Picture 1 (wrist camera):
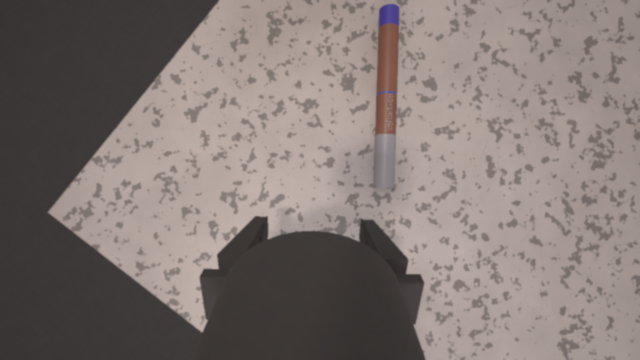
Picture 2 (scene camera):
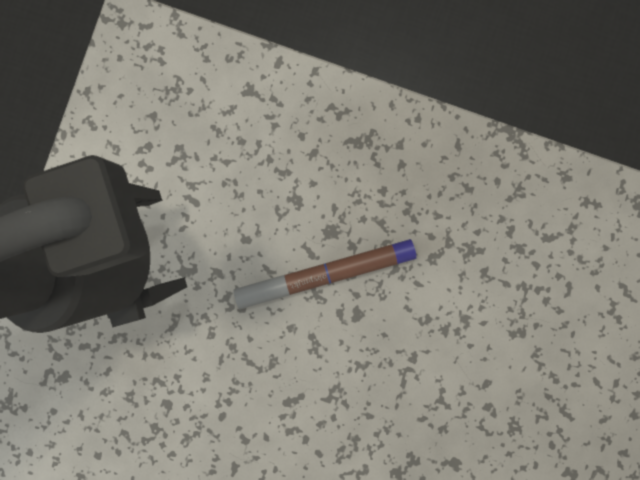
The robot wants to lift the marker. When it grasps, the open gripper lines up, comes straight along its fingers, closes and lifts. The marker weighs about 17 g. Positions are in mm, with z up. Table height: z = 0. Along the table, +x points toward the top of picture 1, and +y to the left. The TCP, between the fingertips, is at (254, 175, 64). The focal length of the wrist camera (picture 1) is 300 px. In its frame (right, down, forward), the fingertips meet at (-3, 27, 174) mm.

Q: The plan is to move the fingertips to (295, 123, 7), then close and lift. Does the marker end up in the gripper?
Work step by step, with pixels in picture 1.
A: Open fingertips: (346, 163) and (414, 165)
Their height above the table: 7 mm
Way in: clear.
The fingers overlap it by 13 mm from their tips.
Width at the pads: 16 mm
Once gripped, the pads press on it head-on.
Weight: about 17 g
Center of mass: (386, 98)
The pads can hold that.
Answer: Yes.

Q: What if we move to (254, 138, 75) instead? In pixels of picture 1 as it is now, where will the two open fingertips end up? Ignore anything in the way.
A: (332, 227) and (428, 230)

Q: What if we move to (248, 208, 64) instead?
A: (210, 236) and (302, 238)
